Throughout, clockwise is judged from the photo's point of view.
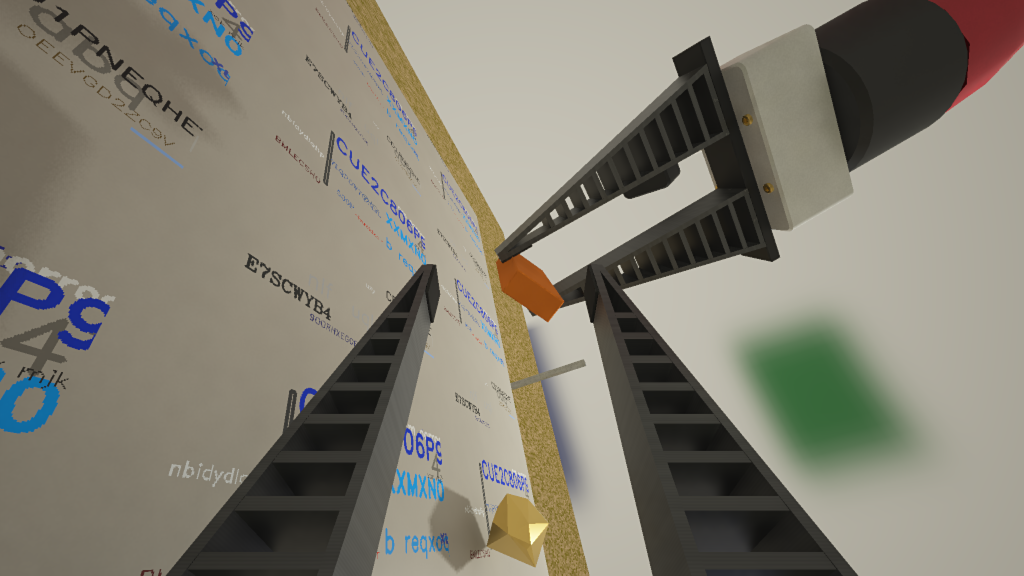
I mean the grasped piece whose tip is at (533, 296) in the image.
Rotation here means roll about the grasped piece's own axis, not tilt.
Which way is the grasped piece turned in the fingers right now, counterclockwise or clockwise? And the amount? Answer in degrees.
25.5 degrees counterclockwise
